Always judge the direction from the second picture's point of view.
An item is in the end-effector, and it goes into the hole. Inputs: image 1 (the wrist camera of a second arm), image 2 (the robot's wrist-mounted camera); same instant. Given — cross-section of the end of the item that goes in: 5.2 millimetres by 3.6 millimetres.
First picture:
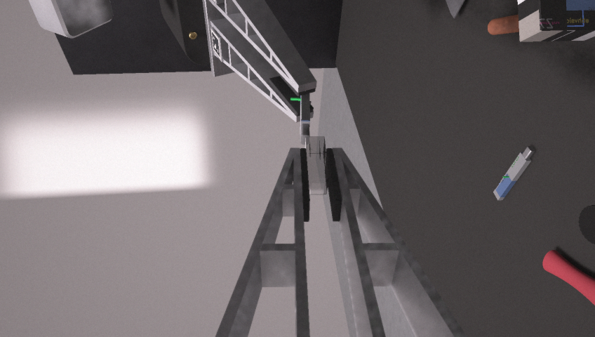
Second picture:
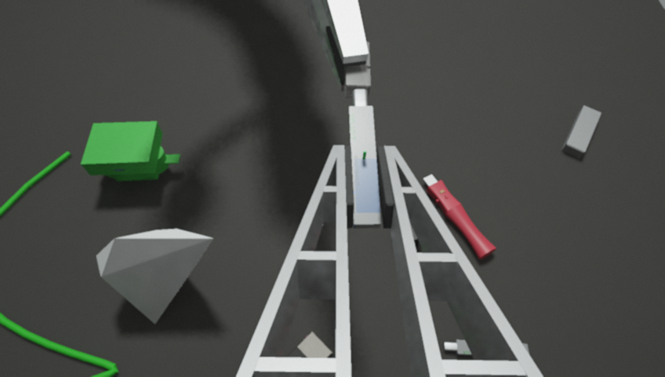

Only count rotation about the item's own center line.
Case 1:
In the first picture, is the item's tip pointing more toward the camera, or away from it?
Toward
